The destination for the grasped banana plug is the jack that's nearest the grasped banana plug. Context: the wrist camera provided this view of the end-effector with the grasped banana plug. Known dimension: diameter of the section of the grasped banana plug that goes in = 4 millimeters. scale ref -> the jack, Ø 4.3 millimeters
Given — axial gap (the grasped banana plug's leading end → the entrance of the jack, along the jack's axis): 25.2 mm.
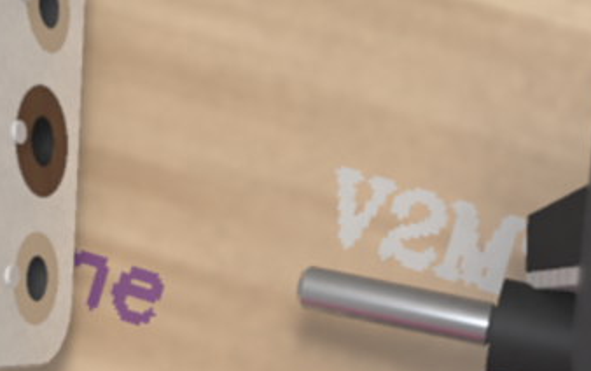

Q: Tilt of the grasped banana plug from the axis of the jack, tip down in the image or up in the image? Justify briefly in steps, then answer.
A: Tip at [301, 285]
20 mm back along its center line: [517, 330]
If it were straight, that would be at [522, 292]
The difference has a component of 38.4 px down in the image
At about 11.3 px/mm, that's 38.4 / 11.3 = 3.4 mm
Its tail end leans asin(3.4 / 20) = 10° that way, so its tip points up in the image
Answer: Up
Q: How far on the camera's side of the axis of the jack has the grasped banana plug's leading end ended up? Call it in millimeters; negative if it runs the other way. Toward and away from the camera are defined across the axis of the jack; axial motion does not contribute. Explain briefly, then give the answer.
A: Tip at [301, 285], jack at [36, 278]
Gap along the axis ≈ 25.2 mm
Pushed straight in, it lands at [36, 278]
Its miss has a component of 0.3 px farther from the camera
Scale that way ≈ 5.08 px/mm
Offset = 0.3 / 5.08 = 0.1 mm
Answer: -0.1
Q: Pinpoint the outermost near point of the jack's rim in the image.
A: [25, 278]
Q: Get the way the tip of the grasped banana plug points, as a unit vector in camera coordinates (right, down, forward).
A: [-0.97, -0.20, 0.12]
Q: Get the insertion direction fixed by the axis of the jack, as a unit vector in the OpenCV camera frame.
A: [-0.99, -0.03, 0.11]
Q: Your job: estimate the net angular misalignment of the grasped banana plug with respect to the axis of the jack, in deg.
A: 10 deg
